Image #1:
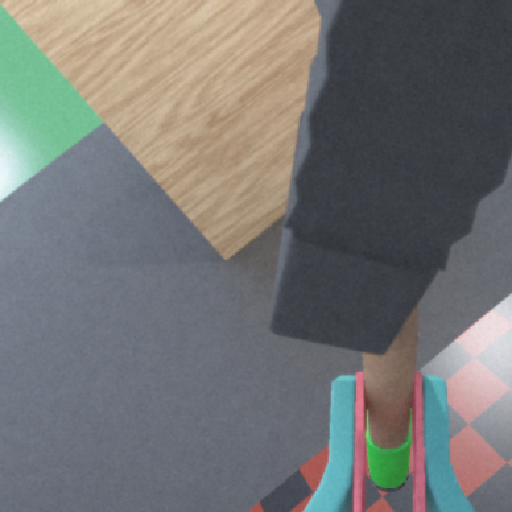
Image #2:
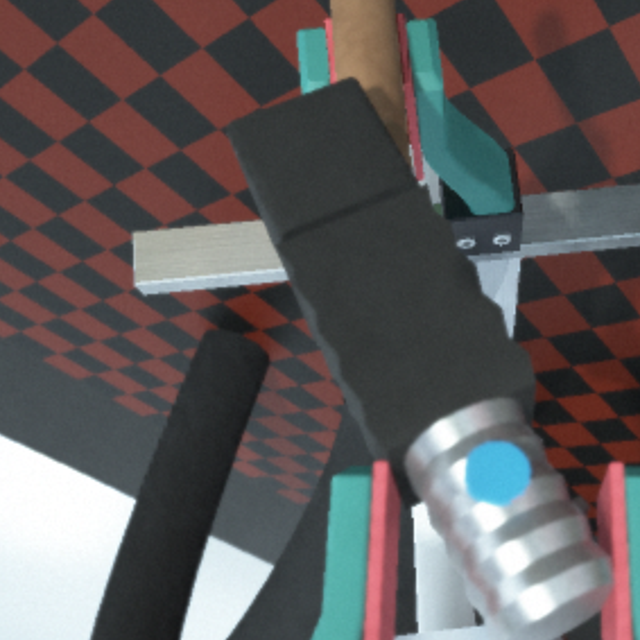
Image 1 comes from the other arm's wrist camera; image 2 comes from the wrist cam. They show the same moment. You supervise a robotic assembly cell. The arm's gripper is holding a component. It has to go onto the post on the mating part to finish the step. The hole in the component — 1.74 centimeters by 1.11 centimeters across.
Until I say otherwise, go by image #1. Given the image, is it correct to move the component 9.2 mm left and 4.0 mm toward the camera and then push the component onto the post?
No. That move goes the wrong way. Swing the component's back end 20 deg left, pivoting on its leading end. Move the component 9.2 mm right and 4.0 mm toward the camera. Then push it straight on.
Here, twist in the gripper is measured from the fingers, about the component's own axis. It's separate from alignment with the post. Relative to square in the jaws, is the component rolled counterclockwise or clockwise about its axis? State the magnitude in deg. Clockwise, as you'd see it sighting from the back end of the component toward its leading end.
0 deg
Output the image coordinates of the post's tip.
(389, 313)
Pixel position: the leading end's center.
(333, 284)
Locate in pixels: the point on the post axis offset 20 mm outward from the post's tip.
(390, 221)
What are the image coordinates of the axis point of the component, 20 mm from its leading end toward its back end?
(370, 189)
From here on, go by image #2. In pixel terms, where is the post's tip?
(377, 157)
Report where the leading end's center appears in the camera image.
(311, 166)
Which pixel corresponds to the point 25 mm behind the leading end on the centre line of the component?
(381, 296)
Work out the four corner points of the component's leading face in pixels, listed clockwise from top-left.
(222, 122), (356, 72), (382, 202), (273, 246)
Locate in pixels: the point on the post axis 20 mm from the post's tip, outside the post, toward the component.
(387, 268)
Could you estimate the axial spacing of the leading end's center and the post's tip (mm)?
3.5
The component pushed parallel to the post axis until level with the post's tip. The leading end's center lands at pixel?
(310, 147)
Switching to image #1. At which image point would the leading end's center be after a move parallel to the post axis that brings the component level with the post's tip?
(335, 298)
